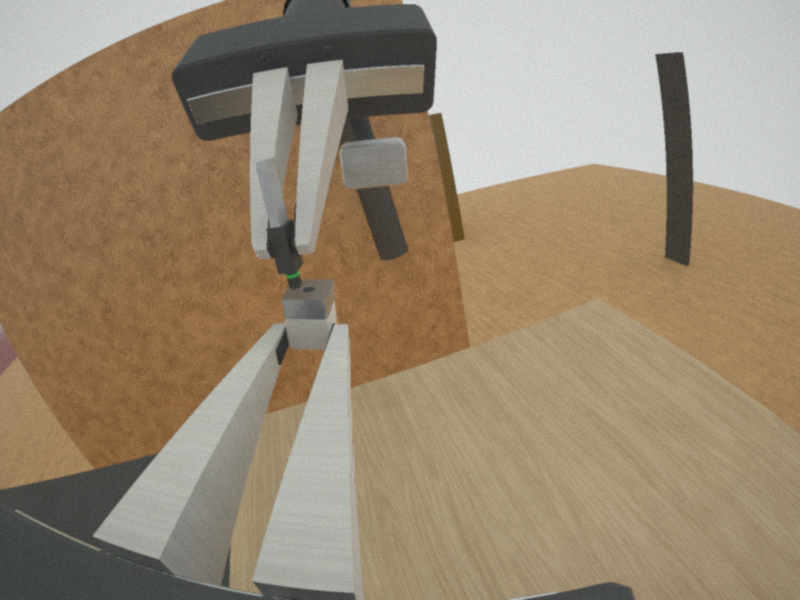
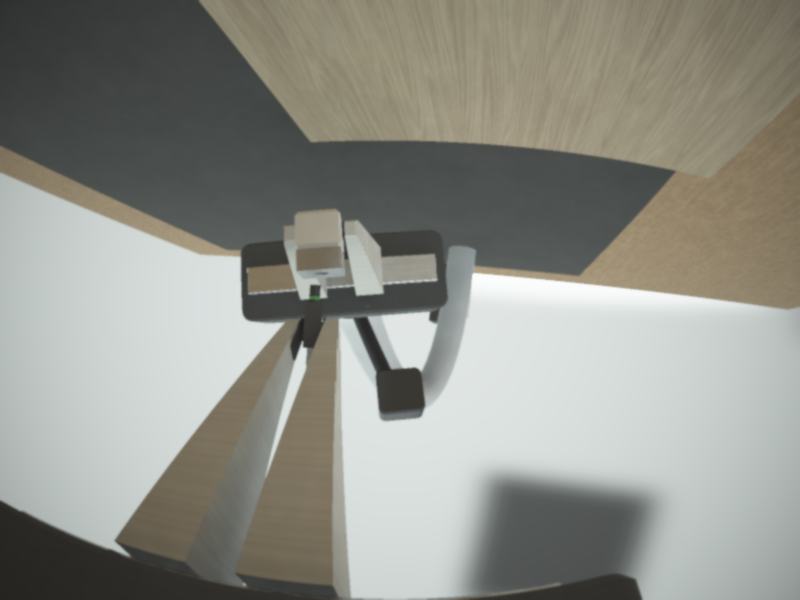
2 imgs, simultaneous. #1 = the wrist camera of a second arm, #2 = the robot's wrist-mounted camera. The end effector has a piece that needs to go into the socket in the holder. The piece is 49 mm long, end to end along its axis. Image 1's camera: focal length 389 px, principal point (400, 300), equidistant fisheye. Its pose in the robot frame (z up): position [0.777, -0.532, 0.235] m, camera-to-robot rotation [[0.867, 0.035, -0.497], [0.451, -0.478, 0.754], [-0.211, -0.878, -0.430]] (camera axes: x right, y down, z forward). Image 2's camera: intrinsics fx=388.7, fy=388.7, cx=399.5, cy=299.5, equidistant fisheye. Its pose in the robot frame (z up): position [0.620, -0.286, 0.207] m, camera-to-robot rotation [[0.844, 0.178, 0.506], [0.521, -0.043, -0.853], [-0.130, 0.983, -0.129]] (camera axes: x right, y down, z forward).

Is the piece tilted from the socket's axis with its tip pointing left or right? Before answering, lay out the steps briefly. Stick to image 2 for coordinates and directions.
Tip at (315, 284)
20 mm back along its center line: (312, 333)
If it were straight, that would be at (318, 333)
The difference has a component of 6.2 px left
At about 2.44 px/mm, that's 6.2 / 2.44 = 2.5 mm
Its rear end leans asin(2.5 / 20) = 7° that way, so its tip points right
Answer: Right
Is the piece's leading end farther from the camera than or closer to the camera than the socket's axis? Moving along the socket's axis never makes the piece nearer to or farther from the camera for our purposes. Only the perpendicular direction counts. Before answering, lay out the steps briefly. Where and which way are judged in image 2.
Image 2: tip at (315, 284), socket at (321, 273)
Image 1: tip at (296, 286), socket at (308, 289)
Let g be the gap along the axis, d the offset away from image 2's camera, and s the offset to the right in image 2
s ≈ -2.7 mm
In image 2 it looks 4.4 mm out along the axis: 0.98 g + 0.18 d = 4.4
In image 1 it looks 1.5 mm out along the axis: 0.91 g - 0.39 d - 0.16 s = 1.5
Solving: g = 3.5 mm, d = 5.4 mm
Answer: Farther
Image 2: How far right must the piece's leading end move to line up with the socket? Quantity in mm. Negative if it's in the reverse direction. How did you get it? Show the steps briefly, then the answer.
Tip at (315, 284), socket at (321, 273)
Gap along the axis ≈ 3.5 mm
Pushed straight in, it lands at (315, 276)
Its miss has a component of 6.6 px left
Scale that way ≈ 2.46 px/mm
Offset = 6.6 / 2.46 = 2.7 mm
Answer: 2.7
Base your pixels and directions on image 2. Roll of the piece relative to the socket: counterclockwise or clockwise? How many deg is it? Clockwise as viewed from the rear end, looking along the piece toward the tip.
Unclear from this view: probably between 23° clockwise and 10° counterclockwise. I'd look again from closer, or from another side.
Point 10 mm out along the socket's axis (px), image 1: (305, 265)
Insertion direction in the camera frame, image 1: [0.00, 0.89, 0.45]
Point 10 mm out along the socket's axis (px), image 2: (322, 298)
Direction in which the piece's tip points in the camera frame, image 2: [0.05, -1.00, 0.08]
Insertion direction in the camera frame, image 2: [-0.08, -0.99, 0.10]
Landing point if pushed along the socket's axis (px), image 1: (297, 294)
